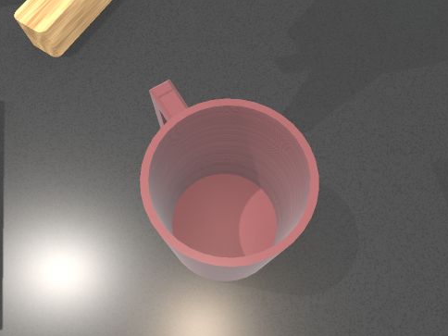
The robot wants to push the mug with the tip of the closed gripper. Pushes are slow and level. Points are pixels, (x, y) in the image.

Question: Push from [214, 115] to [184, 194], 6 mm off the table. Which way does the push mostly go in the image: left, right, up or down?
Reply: down

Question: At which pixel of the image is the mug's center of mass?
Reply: [220, 200]

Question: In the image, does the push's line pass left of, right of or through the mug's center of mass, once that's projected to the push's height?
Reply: Left of it

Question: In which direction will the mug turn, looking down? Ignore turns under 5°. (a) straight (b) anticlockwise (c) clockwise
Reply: b
